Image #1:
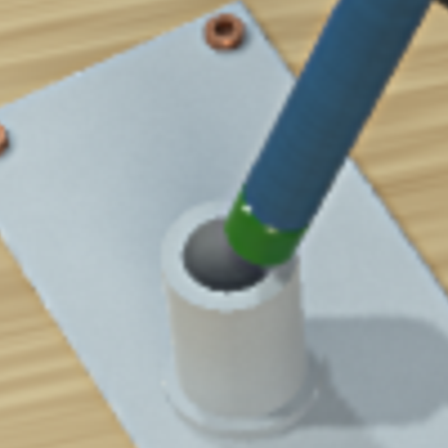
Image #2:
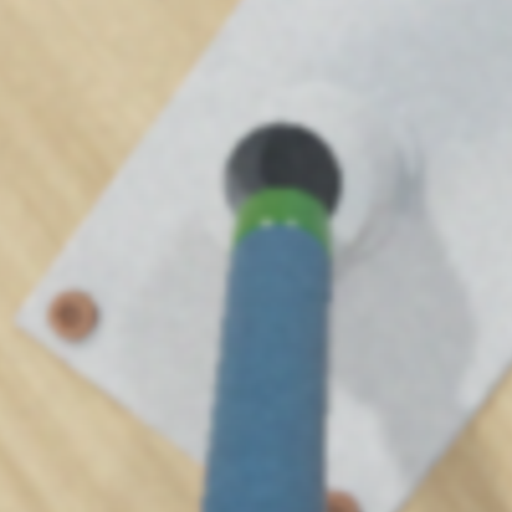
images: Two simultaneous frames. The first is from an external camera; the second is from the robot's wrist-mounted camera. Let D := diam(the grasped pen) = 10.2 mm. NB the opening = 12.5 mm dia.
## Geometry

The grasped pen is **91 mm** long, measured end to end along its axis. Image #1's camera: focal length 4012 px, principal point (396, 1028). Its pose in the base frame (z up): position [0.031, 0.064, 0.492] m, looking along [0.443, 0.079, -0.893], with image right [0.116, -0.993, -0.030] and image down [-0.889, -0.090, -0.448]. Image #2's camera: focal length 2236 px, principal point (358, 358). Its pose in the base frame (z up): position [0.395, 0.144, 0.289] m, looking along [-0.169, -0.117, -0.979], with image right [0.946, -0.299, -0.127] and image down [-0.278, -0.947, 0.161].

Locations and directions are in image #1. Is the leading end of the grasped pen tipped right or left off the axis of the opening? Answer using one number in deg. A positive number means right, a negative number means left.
-21
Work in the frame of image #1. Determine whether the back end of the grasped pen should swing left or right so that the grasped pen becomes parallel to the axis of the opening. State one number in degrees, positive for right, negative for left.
-21
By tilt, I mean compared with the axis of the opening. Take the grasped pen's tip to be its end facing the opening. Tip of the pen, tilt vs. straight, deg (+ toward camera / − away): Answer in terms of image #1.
-4°
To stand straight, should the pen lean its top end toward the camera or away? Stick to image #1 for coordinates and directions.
away
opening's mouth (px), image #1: (229, 254)
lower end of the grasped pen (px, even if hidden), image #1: (259, 238)
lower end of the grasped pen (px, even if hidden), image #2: (282, 230)
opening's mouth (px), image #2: (282, 182)
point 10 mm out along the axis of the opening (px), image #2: (266, 191)
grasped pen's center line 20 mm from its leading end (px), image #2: (276, 324)
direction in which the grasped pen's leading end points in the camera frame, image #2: [0.00, -0.49, 0.87]
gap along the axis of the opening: 0.47 cm
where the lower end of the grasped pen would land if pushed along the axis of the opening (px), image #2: (289, 225)
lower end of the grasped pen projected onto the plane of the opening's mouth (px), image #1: (261, 260)
